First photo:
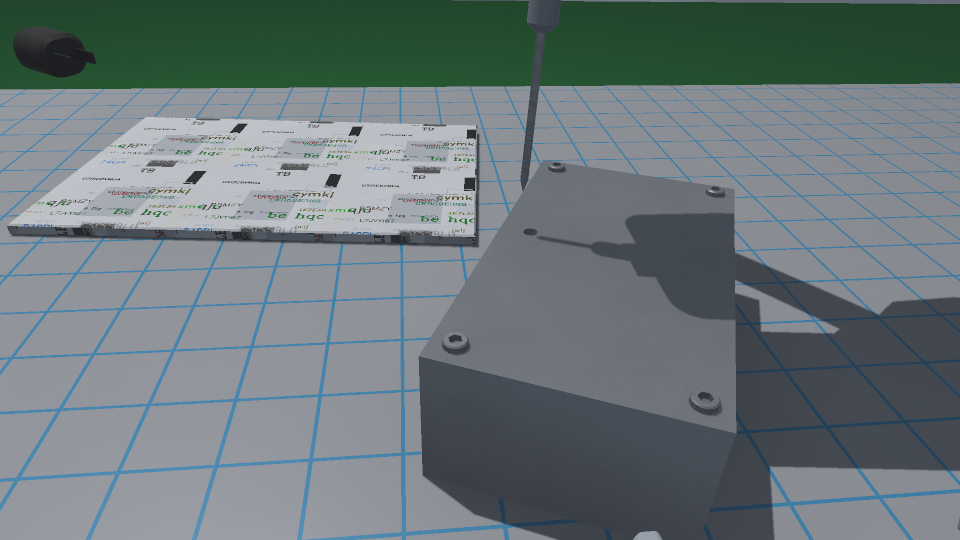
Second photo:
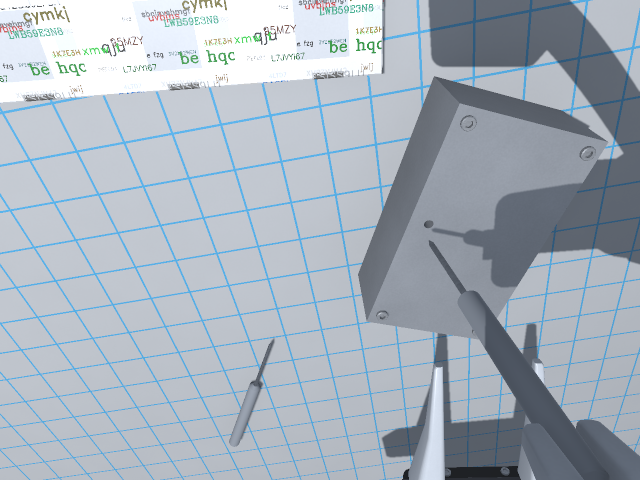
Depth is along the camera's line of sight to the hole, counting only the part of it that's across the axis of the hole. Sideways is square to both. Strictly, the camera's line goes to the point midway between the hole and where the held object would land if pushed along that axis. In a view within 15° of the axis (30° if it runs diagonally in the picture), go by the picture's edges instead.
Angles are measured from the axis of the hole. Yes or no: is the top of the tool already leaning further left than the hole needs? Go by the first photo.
no
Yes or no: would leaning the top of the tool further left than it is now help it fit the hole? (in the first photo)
yes
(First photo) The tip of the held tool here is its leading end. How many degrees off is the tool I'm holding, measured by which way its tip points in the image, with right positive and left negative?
-2°
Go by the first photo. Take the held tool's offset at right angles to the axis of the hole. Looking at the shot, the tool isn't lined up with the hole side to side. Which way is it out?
Left
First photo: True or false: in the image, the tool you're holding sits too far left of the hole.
True
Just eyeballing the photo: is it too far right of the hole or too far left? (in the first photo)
It's too far left.
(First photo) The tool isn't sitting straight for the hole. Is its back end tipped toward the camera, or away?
Away
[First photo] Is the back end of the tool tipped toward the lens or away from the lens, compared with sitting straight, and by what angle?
Away from the lens, 7°
